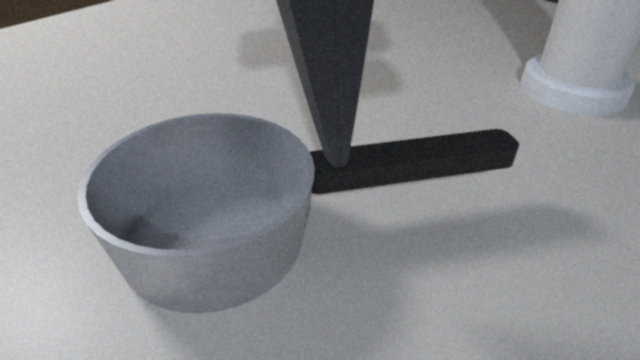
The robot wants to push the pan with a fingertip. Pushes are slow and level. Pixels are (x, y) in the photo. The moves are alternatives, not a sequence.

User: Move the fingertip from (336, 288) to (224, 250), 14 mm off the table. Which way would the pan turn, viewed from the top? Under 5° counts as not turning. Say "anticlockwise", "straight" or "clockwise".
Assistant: clockwise

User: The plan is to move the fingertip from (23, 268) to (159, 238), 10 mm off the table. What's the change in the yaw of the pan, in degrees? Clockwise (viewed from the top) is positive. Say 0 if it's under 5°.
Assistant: 0

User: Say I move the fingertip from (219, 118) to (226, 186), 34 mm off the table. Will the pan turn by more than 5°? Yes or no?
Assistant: No

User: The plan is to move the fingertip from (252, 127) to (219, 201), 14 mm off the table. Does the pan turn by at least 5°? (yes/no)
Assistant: yes

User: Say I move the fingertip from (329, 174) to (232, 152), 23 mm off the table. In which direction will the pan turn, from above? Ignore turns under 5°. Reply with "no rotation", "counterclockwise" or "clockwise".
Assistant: counterclockwise

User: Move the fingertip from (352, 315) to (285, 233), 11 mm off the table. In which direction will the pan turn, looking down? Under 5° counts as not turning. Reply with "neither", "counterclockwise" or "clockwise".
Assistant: counterclockwise

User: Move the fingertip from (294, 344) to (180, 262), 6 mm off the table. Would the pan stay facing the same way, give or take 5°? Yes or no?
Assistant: No

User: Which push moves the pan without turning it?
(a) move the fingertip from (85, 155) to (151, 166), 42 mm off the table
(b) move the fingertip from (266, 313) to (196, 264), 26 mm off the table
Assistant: (a)
